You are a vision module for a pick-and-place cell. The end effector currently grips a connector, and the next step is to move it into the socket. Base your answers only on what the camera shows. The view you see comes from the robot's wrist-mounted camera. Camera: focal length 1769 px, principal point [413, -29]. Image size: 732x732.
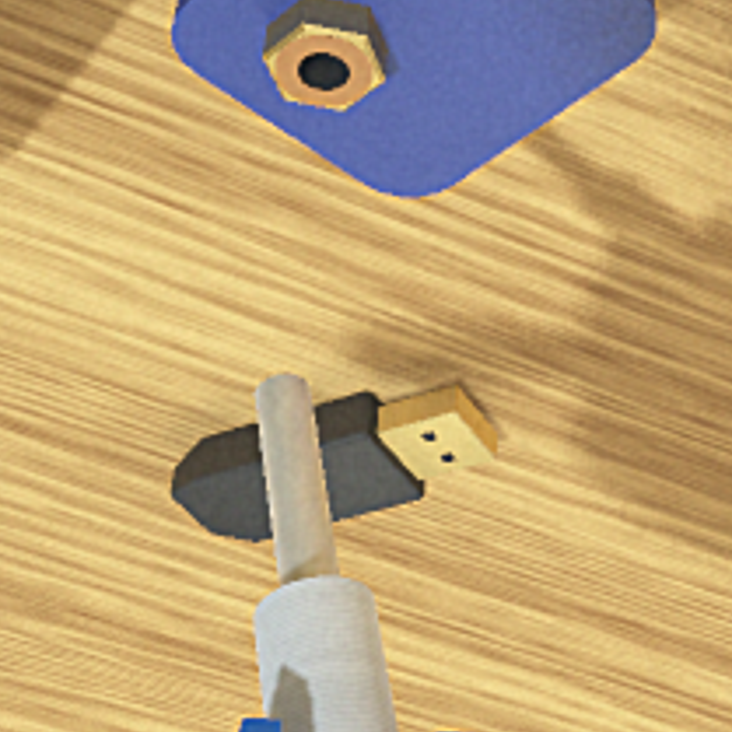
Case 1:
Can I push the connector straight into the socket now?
Not yet. Swing the connector's rear end 13 degrees left and 2 degrees farther from the camera, pivoting on its tip. Then push it straight in.
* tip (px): [281, 384]
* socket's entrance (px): [323, 71]
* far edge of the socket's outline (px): [321, 90]
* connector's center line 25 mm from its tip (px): [329, 714]
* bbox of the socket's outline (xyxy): [297, 52, 350, 90]
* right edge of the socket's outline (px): [350, 74]
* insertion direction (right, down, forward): [0.05, -0.65, 0.75]
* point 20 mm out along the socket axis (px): [301, 251]
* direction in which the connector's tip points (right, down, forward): [-0.17, -0.64, 0.75]

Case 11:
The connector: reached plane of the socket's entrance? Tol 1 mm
no
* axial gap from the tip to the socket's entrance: 3.25 cm
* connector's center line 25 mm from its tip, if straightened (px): [239, 722]
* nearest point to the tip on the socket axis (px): [285, 385]
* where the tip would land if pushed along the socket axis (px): [320, 71]
